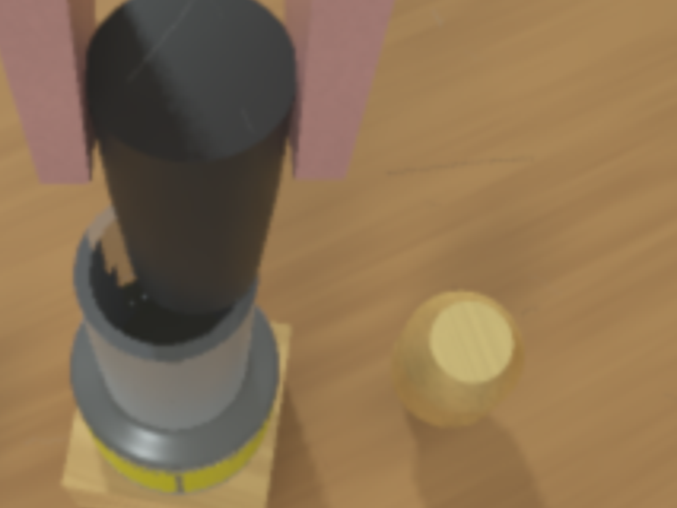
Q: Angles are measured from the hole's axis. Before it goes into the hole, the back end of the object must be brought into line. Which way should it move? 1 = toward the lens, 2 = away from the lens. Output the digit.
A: 1
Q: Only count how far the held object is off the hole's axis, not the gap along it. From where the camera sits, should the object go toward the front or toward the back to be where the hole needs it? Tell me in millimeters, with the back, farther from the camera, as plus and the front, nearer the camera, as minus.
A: -2.0 mm
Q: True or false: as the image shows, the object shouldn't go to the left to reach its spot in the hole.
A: False
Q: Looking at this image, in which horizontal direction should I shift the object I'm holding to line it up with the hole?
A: To the left.
